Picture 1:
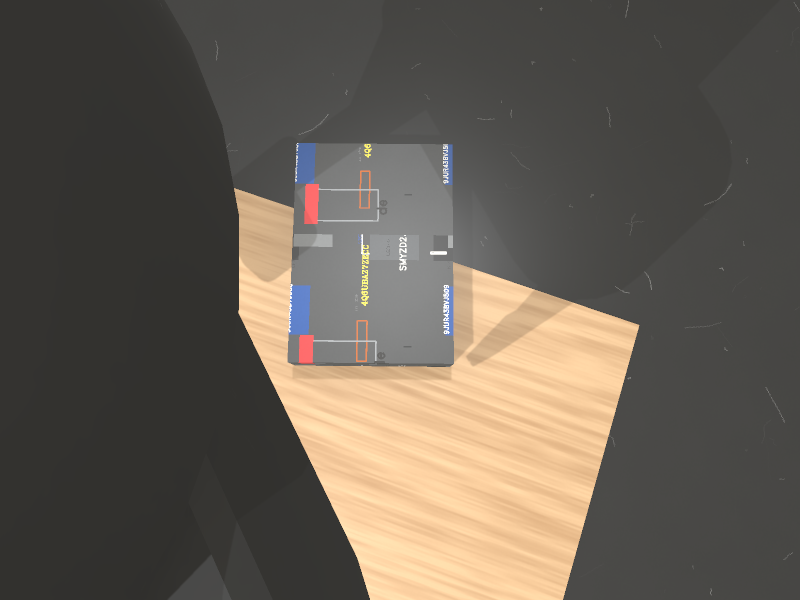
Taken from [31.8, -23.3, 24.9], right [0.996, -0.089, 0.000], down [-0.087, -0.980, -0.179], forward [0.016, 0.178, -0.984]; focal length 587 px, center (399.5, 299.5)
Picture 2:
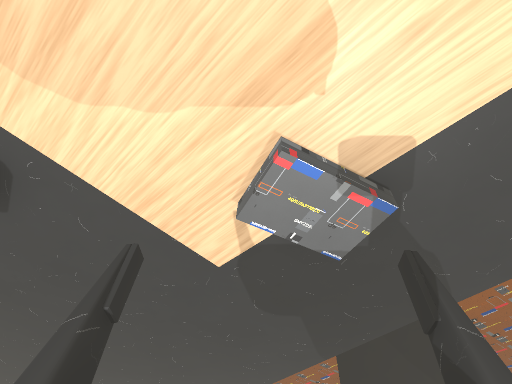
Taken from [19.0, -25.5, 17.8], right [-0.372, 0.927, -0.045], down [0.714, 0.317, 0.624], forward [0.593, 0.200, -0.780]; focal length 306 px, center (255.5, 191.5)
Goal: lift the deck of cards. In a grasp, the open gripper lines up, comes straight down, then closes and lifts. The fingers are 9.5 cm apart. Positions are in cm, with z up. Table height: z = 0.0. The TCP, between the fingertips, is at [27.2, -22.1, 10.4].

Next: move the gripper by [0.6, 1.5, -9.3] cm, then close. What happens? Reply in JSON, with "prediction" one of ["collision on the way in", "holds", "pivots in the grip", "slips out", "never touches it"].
{"prediction": "slips out"}
